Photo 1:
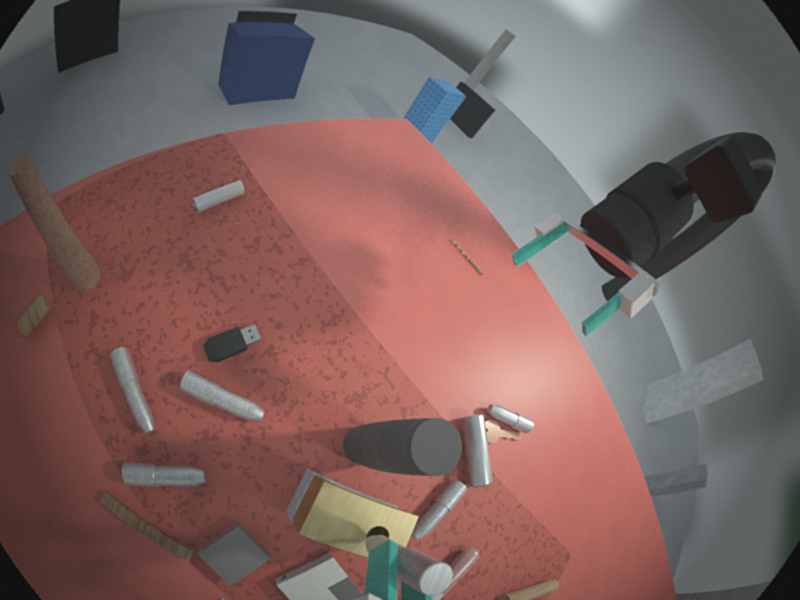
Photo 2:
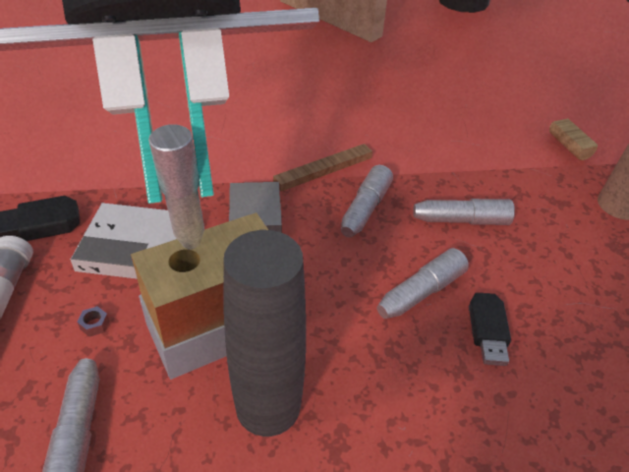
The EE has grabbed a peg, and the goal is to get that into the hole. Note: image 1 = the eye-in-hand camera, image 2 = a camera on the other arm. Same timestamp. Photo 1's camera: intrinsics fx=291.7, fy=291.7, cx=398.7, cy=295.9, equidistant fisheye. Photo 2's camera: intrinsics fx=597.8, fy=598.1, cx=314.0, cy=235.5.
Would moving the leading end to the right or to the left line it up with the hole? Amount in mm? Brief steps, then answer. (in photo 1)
Leading end at (372, 542), hole at (378, 536)
Gap along the axis ≈ 6.3 mm
Pushed straight in, it lands at (367, 538)
Its miss has a component of 10.2 px to the left
Scale that way ≈ 1.65 px/mm
Offset = 10.2 / 1.65 = 6.2 mm
=> right, 6.2 mm

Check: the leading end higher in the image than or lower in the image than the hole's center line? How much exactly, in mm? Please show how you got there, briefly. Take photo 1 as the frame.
Leading end at (372, 542), hole at (378, 536)
Gap along the axis ≈ 6.3 mm
Pushed straight in, it lands at (367, 538)
Its miss has a component of 1.4 px toward the bottom of the picture
Scale that way ≈ 1.49 px/mm
Offset = 1.4 / 1.49 = 0.9 mm
=> lower, 0.9 mm

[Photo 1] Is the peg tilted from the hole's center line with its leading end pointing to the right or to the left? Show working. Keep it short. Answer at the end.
Leading end at (372, 542)
50 mm back along its center line: (422, 572)
If it were straight, that would be at (417, 574)
The difference has a component of 5.0 px to the right
At about 2.19 px/mm, that's 5.0 / 2.19 = 2.3 mm
Its tail end leans asin(2.3 / 50) = 3° that way, so its leading end points to the left
=> left
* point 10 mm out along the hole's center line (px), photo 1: (385, 541)
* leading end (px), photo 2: (191, 242)
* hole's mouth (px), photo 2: (184, 260)
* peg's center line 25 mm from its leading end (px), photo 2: (183, 202)
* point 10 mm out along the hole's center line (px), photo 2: (181, 245)
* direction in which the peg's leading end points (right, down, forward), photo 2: [-0.02, 0.68, 0.74]
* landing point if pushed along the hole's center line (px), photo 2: (192, 252)

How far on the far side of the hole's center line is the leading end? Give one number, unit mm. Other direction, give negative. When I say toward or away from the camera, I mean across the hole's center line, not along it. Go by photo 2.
+4.5
